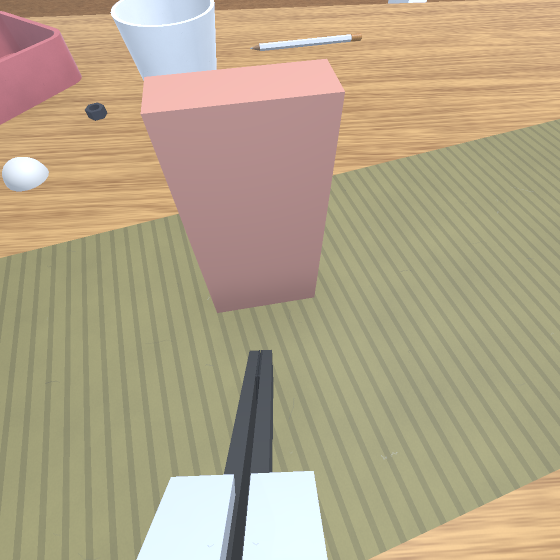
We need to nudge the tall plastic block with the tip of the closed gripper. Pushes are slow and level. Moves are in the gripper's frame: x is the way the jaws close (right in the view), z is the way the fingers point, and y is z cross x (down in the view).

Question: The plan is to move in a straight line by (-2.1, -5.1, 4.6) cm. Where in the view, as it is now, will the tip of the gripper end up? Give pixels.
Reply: (228, 261)

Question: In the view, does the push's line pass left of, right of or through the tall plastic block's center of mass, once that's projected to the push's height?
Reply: Left of it

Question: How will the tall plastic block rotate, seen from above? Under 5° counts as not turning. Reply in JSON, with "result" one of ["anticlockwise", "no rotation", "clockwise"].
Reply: {"result": "clockwise"}
